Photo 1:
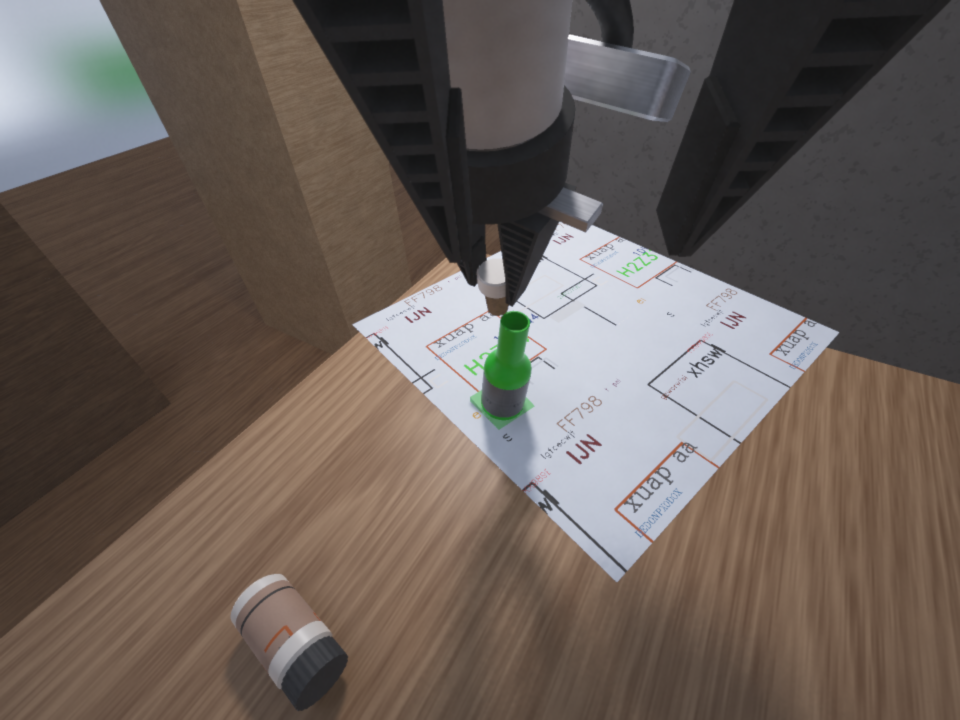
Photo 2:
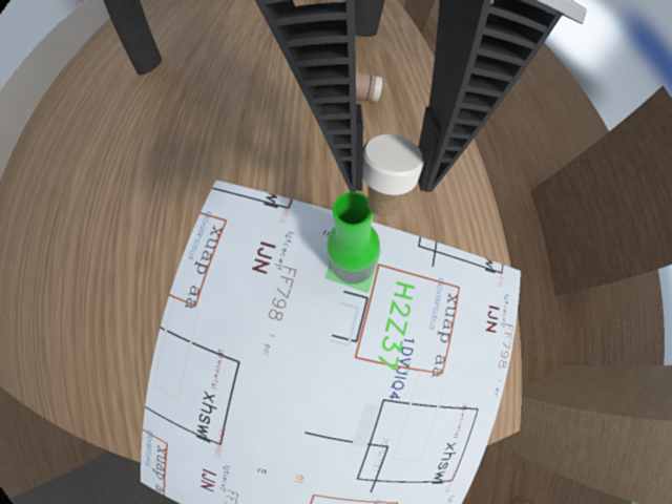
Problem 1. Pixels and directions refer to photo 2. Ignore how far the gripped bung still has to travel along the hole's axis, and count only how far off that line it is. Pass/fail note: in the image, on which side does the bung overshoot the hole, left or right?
Right

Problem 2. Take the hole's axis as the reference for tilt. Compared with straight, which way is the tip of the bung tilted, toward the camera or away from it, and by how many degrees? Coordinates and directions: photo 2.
Toward the camera, 8°

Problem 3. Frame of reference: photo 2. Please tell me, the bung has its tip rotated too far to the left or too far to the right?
Too far to the left.

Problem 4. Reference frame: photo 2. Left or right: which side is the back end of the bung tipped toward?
Right

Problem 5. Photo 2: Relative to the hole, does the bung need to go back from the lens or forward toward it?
Forward toward the lens, 1.6 mm.
